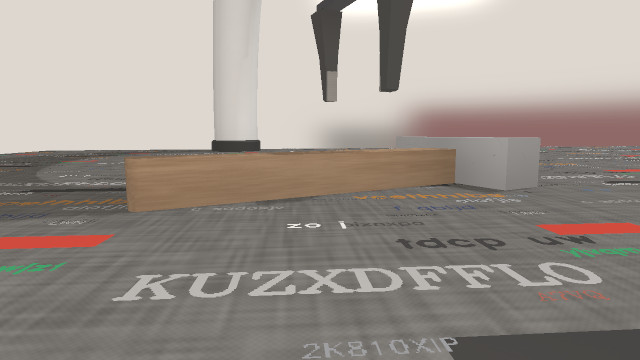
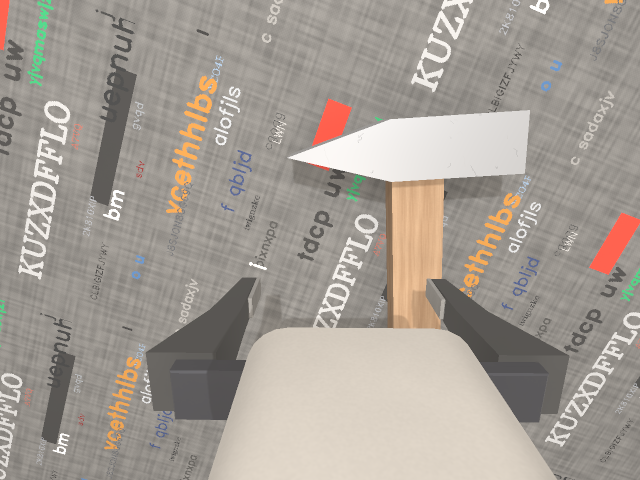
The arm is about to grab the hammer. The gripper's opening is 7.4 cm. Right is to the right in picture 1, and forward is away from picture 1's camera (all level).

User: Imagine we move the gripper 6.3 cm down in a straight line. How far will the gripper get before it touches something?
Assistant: About 3.7 cm
